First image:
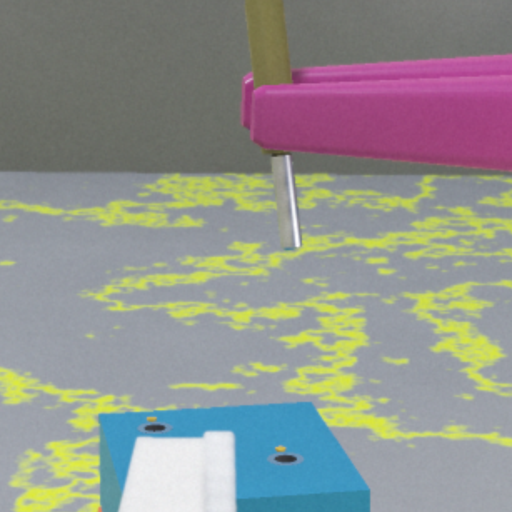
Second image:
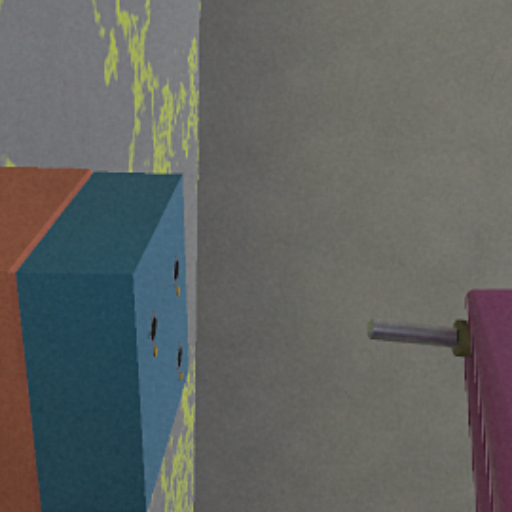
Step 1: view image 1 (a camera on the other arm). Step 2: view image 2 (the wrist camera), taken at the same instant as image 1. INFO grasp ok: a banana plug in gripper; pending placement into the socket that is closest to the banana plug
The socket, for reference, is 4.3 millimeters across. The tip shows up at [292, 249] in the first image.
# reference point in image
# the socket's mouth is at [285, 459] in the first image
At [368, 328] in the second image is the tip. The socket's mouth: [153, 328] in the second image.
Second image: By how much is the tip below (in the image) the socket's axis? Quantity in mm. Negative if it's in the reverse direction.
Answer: -1
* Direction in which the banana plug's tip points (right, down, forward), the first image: [0.11, 0.99, 0.06]
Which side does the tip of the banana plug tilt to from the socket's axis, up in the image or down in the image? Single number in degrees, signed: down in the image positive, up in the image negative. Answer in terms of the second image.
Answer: -5
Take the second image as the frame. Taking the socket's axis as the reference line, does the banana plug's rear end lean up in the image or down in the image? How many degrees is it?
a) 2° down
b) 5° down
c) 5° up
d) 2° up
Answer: b
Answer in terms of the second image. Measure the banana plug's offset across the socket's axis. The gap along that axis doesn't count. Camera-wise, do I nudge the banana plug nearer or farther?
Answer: farther
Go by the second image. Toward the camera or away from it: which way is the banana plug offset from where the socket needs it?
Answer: Toward
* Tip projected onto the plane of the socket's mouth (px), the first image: [290, 460]
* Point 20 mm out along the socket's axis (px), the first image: [286, 357]
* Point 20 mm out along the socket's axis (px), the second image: [259, 330]
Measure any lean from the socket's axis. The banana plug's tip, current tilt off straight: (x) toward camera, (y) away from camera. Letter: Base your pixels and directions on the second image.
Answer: x
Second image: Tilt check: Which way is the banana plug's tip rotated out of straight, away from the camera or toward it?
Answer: The tip is rotated 9° toward the camera.
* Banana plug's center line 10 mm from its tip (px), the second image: [418, 333]
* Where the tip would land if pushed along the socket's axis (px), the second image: [152, 325]
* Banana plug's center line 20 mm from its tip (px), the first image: [279, 141]
